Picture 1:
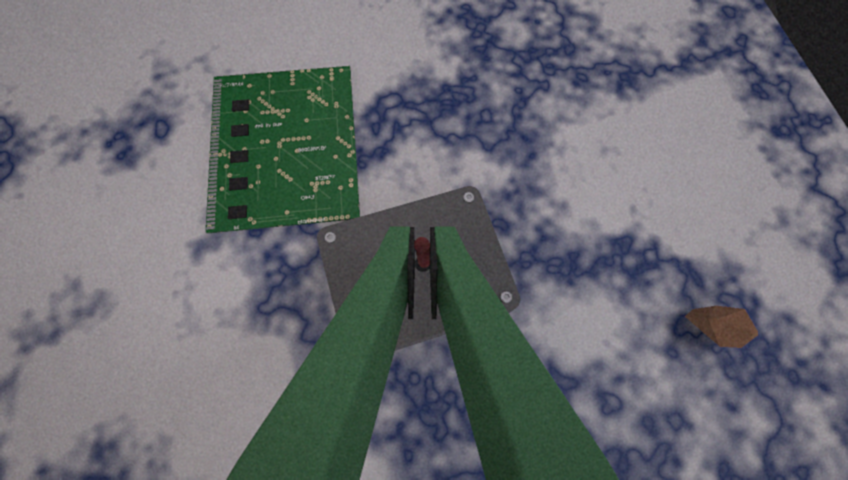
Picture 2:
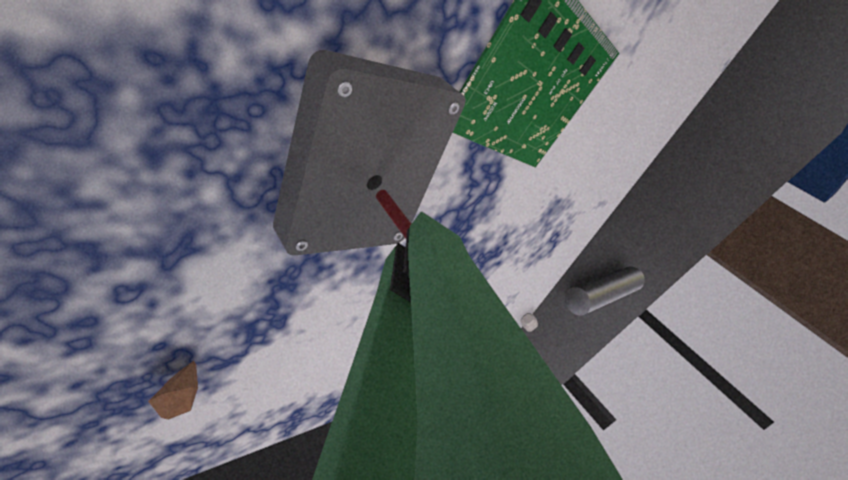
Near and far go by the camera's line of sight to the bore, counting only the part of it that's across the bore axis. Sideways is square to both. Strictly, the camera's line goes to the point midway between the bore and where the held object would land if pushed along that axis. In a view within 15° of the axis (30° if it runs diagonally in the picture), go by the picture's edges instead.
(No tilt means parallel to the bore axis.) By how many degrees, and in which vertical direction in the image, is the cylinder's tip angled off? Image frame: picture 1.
8.5° up
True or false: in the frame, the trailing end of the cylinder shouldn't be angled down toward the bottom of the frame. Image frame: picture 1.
True
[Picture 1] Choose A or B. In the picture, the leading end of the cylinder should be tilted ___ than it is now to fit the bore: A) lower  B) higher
A
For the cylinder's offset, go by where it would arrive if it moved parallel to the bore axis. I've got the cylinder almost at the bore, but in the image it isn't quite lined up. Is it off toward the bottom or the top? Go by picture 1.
bottom
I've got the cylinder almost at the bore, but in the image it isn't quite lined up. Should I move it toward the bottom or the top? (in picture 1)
top
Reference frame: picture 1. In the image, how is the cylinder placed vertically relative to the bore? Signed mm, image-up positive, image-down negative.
-1.2 mm
